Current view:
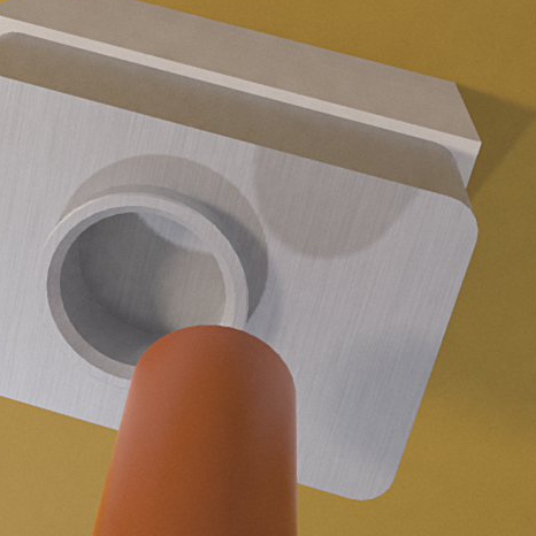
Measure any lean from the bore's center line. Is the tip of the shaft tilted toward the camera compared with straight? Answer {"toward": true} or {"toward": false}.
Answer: {"toward": true}
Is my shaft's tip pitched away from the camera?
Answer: No.
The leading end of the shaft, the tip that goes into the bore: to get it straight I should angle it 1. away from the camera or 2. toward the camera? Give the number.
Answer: 1
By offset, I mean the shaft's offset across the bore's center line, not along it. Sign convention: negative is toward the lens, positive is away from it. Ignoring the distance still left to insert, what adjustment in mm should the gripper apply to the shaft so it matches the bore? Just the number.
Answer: -2.5
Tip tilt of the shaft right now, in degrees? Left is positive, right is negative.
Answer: +4.9°
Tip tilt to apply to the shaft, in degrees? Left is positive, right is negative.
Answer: -4.9°
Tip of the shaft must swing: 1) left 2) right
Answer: 2
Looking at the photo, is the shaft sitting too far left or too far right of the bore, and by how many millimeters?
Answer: Too far right, 18.1 mm
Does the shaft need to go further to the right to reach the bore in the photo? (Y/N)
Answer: N
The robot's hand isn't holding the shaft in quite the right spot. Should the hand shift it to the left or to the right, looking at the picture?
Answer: It should shift it to the left.
